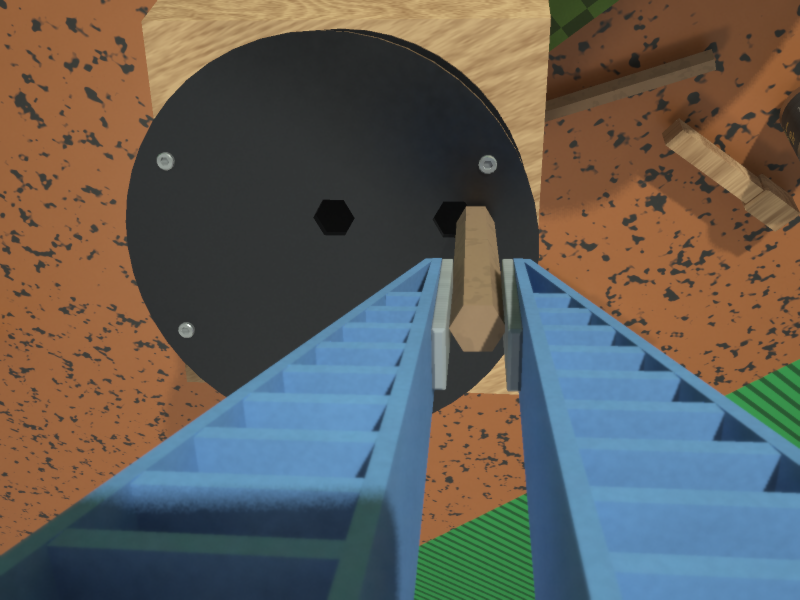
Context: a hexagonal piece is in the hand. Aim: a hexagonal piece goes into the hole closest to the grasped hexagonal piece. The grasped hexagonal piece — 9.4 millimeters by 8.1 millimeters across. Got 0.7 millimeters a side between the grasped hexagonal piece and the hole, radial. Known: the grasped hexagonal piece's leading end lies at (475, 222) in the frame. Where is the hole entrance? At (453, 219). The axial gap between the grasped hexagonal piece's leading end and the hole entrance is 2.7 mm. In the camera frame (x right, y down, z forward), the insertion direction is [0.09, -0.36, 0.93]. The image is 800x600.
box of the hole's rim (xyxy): [433, 201, 474, 237]
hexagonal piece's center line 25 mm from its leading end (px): (476, 251)
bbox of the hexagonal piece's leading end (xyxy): [457, 206, 493, 238]
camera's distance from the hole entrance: 18.6 cm
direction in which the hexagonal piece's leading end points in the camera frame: [0.09, -0.35, 0.93]
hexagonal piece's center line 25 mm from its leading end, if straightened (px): (475, 252)
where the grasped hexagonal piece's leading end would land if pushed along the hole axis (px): (475, 219)
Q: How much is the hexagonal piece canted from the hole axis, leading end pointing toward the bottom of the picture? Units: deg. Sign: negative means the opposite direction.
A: 0
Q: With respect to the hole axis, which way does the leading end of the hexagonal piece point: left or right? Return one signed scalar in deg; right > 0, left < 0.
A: 0
